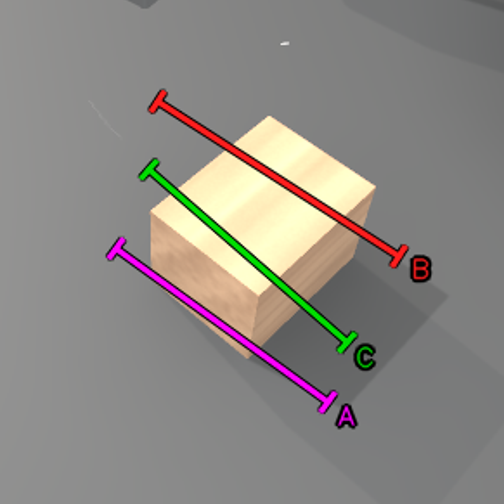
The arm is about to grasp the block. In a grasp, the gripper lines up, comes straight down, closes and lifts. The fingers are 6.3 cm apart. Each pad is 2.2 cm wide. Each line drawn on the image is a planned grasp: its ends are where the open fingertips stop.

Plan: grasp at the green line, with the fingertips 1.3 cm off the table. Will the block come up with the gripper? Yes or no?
Yes
